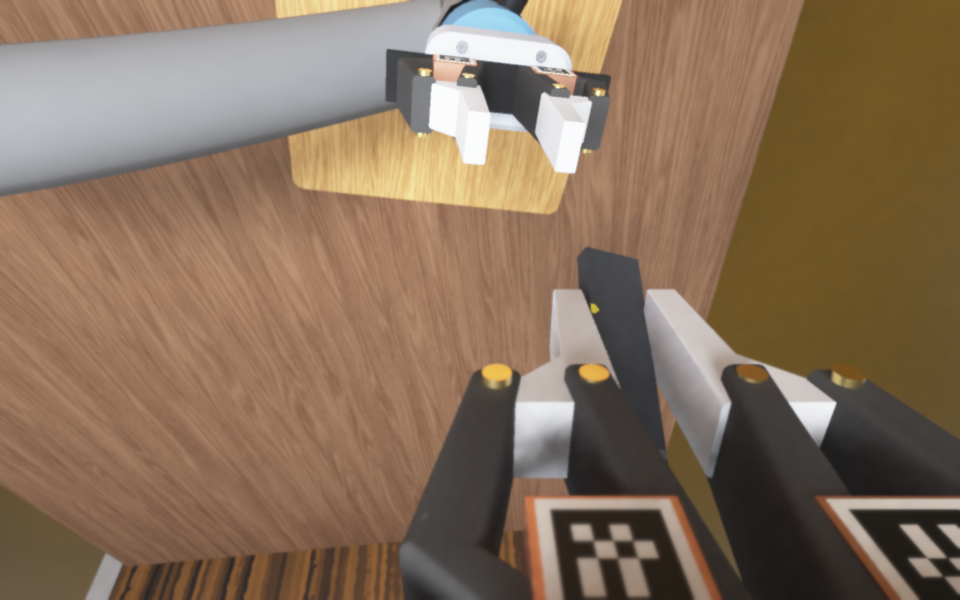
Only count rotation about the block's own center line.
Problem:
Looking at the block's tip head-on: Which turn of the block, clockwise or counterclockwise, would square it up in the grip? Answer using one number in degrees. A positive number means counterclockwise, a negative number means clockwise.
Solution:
-18.6
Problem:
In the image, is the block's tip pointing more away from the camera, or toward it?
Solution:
away
